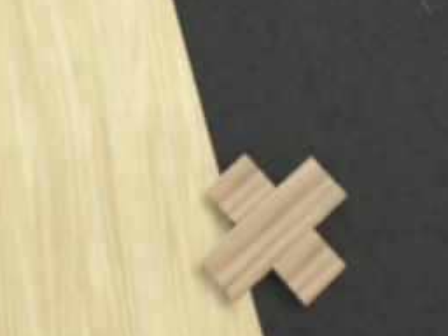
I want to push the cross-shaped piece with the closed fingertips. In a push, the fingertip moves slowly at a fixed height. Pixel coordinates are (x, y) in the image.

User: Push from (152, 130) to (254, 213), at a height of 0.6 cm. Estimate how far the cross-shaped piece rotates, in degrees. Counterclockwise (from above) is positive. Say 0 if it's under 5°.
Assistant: 0

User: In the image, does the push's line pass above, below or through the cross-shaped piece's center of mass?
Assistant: Through it

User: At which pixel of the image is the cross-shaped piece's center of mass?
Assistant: (274, 227)

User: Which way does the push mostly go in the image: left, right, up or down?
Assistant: right
